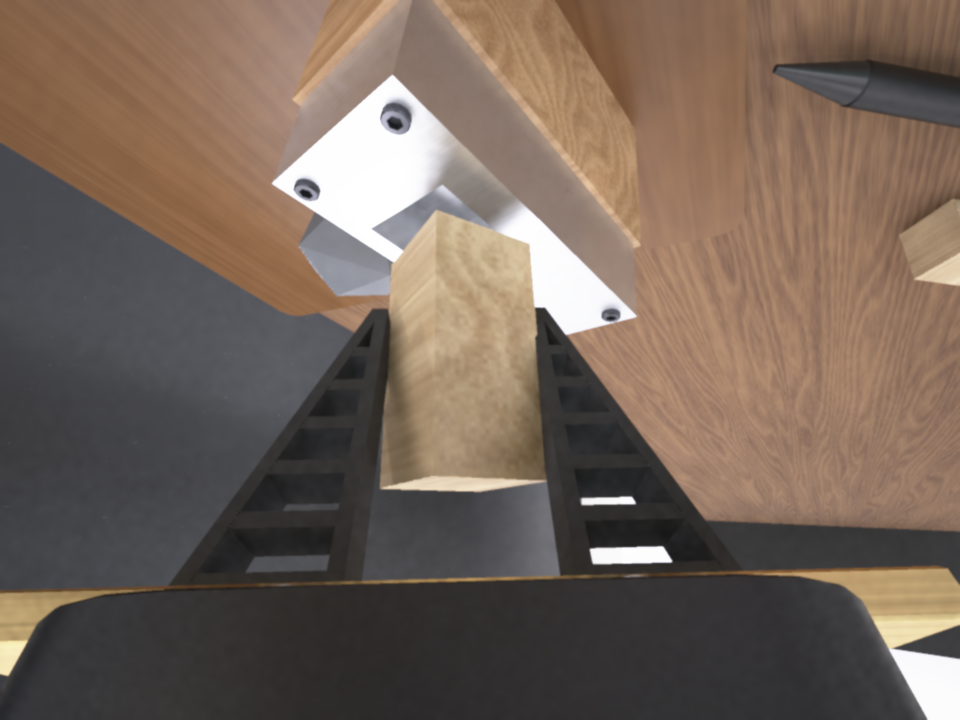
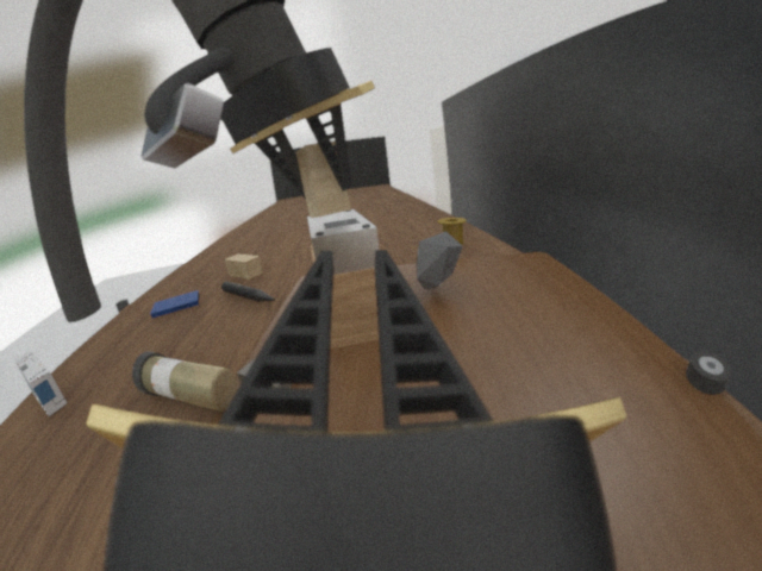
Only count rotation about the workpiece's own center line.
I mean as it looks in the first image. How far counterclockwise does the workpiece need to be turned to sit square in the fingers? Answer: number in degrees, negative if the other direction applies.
30
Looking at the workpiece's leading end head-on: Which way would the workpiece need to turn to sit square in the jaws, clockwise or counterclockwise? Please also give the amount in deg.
clockwise, 30 degrees
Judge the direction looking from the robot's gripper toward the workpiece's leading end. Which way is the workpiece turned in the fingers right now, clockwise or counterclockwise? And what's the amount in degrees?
clockwise, 30 degrees
